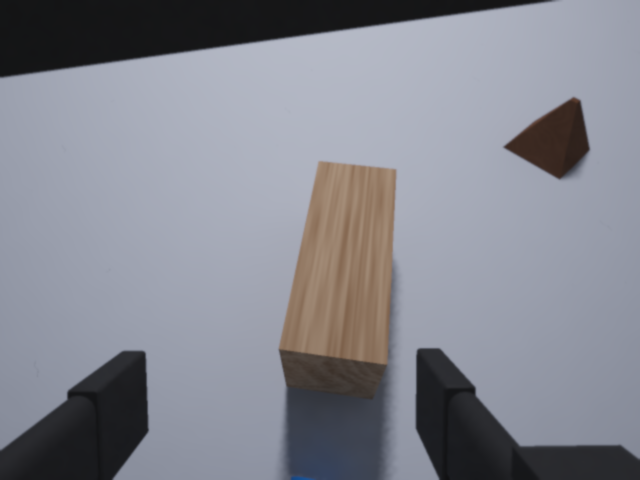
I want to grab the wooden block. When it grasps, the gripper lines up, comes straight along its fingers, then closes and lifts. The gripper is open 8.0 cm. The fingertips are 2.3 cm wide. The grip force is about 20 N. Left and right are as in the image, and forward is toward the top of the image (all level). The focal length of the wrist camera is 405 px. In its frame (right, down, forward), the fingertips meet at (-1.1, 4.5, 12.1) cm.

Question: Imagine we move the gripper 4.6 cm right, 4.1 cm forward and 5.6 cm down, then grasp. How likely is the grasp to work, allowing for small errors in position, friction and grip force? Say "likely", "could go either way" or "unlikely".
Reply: unlikely

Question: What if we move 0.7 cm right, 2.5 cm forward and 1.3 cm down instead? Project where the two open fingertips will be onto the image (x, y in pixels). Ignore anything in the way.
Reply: (195, 331) and (416, 329)

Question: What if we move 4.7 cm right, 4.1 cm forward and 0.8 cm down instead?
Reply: (307, 284) and (520, 282)
